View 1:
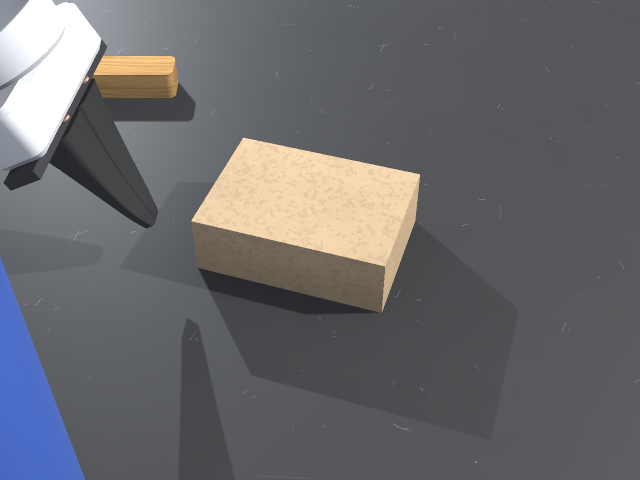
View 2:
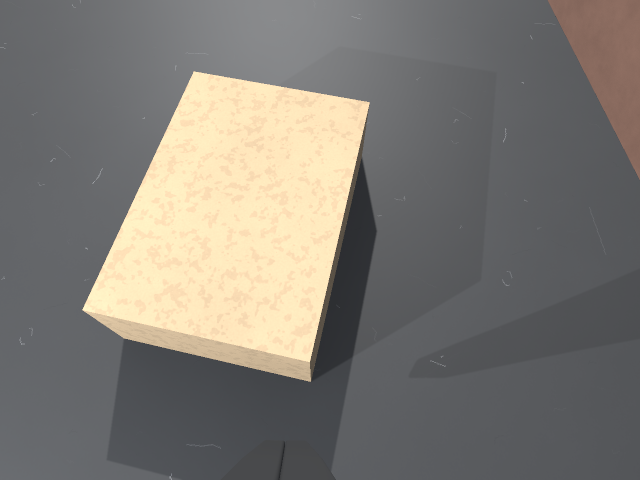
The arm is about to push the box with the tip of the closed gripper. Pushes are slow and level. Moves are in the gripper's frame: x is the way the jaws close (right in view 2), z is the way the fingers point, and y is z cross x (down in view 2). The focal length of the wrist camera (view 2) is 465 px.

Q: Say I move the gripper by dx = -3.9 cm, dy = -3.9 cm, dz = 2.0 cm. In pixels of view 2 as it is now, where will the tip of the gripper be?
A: [183, 315]

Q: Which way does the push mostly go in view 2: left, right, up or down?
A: up

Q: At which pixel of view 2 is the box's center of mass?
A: [249, 218]

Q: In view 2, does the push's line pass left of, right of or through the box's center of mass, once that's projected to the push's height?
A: Left of it

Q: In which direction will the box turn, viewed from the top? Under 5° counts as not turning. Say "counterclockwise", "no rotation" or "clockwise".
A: clockwise

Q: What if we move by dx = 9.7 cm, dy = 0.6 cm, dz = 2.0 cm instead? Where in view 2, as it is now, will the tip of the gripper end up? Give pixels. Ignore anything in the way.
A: [554, 439]
